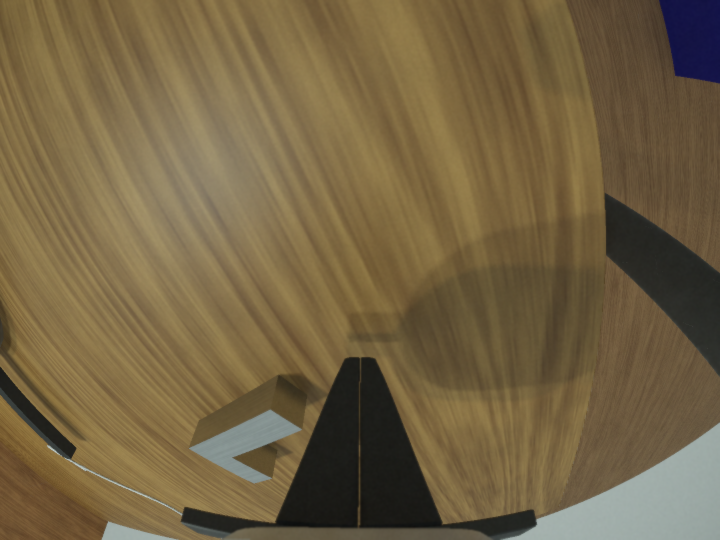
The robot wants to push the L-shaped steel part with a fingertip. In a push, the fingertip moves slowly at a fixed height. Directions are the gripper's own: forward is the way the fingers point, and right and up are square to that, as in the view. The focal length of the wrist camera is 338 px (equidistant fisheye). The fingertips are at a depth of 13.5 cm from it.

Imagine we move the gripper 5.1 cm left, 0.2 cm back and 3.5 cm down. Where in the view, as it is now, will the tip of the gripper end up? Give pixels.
[256, 405]

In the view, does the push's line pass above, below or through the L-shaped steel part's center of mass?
Above it

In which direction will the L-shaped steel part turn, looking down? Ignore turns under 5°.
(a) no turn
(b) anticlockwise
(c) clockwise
b

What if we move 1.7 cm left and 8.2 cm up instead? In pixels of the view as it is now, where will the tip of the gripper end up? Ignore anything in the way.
[300, 159]
